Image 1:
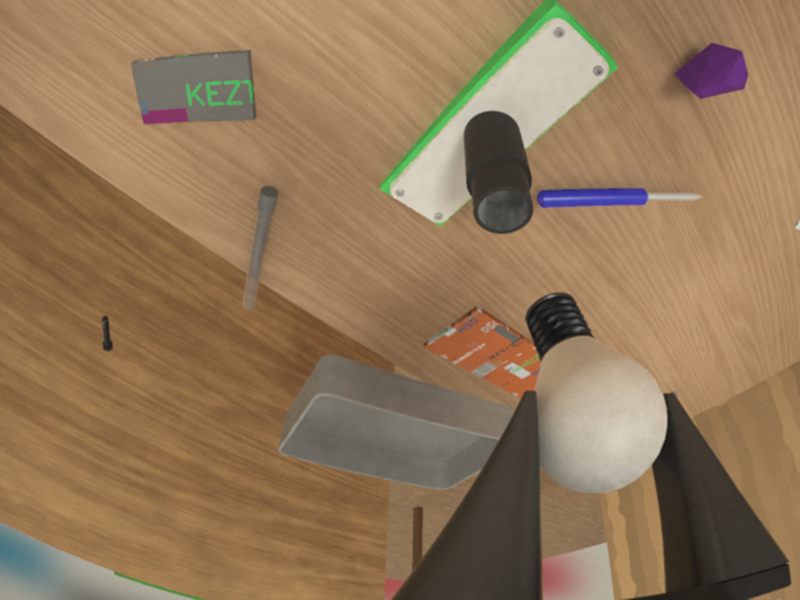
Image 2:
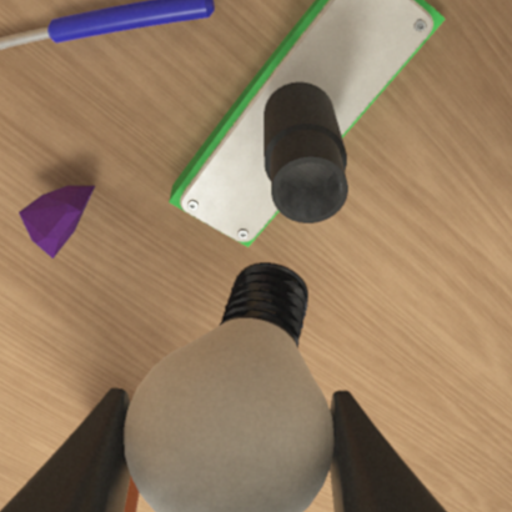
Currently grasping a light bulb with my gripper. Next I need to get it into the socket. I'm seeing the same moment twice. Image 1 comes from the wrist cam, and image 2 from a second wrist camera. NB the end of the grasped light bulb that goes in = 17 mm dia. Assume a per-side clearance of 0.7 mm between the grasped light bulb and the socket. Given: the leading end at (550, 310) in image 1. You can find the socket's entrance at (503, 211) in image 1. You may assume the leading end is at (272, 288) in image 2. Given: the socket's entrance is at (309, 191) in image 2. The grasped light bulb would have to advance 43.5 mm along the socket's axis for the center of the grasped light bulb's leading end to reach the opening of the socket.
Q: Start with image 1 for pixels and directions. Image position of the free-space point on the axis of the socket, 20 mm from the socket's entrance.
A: (508, 249)
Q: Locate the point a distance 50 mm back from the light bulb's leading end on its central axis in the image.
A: (612, 461)
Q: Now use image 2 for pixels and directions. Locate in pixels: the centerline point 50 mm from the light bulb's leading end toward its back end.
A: (212, 496)
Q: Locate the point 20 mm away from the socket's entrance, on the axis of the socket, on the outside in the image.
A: (315, 231)
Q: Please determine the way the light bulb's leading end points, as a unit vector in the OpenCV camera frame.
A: [0.21, -0.62, 0.76]
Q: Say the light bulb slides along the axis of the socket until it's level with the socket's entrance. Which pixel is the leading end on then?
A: (269, 187)
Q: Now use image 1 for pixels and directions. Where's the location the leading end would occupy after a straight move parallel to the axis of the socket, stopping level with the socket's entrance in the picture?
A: (533, 216)
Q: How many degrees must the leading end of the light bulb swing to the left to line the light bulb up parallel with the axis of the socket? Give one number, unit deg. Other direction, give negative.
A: -13
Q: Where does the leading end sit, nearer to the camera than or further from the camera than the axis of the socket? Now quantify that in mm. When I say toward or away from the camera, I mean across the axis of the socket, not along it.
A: Further, 5 mm
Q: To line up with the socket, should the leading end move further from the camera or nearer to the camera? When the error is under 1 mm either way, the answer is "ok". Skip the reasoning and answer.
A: Nearer
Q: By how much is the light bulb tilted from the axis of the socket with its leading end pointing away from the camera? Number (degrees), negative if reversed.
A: 0
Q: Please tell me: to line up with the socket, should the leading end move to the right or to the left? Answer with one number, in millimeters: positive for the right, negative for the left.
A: -10
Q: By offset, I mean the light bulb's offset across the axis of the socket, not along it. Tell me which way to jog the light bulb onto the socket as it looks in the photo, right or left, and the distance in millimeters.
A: Left, 10 millimeters
